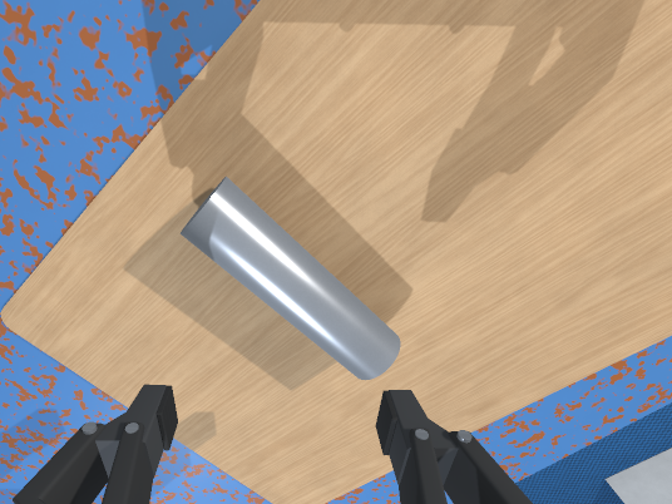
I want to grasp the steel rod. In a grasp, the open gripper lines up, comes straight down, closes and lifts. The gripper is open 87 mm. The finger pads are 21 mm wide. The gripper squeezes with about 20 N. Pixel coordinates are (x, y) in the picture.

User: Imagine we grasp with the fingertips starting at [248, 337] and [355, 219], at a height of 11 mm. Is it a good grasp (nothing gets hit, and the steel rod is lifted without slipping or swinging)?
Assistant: Yes
